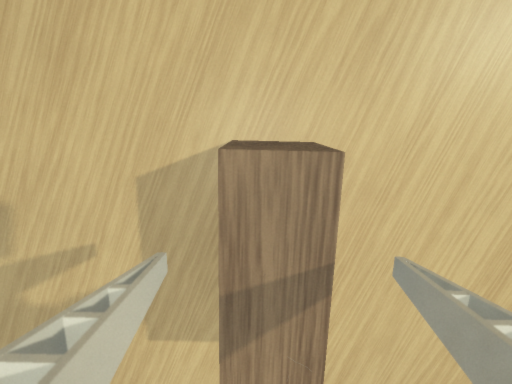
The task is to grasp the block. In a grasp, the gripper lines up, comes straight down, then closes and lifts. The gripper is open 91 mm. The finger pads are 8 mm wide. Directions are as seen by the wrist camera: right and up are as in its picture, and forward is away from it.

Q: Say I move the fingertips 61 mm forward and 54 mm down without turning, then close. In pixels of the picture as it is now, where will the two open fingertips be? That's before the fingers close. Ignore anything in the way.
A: (196, 325) and (345, 328)

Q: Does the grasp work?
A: Yes.

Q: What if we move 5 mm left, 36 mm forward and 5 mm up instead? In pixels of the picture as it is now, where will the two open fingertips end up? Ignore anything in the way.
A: (178, 235) and (351, 238)

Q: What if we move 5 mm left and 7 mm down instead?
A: (155, 279) and (381, 283)

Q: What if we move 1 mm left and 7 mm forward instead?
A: (169, 257) and (382, 261)

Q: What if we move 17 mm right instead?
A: (209, 262) and (435, 266)
